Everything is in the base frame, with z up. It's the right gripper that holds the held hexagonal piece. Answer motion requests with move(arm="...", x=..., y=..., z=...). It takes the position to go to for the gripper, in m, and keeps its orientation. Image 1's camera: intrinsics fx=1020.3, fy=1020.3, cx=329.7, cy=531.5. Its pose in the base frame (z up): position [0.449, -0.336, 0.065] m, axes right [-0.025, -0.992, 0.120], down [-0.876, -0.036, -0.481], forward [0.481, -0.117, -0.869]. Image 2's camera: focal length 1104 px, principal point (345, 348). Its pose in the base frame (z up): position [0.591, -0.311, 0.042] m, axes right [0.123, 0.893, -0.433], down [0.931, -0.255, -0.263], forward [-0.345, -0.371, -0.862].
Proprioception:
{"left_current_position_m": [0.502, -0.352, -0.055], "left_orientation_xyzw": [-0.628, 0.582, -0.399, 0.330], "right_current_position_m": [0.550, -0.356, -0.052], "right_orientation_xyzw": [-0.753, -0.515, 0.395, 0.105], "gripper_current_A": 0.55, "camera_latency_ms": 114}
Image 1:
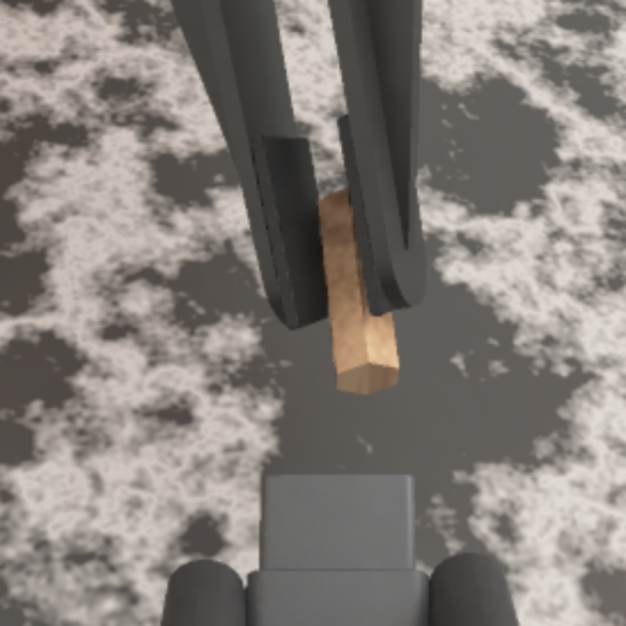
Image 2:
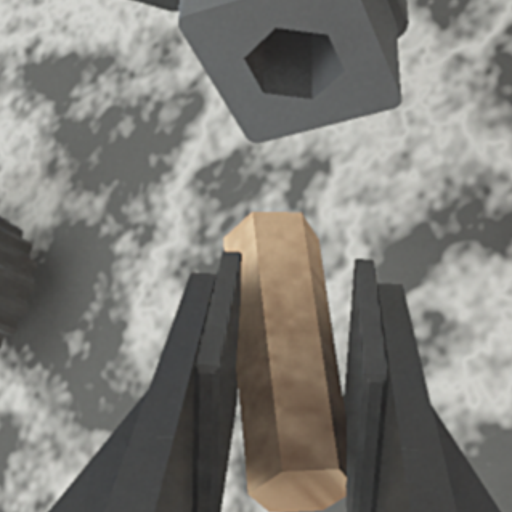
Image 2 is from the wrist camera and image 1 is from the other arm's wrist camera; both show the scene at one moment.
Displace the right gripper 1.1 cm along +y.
move(arm="right", x=0.550, y=-0.345, z=-0.052)
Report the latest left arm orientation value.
[-0.628, 0.582, -0.399, 0.330]
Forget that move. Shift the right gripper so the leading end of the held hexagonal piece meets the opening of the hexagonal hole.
move(arm="right", x=0.530, y=-0.351, z=-0.053)
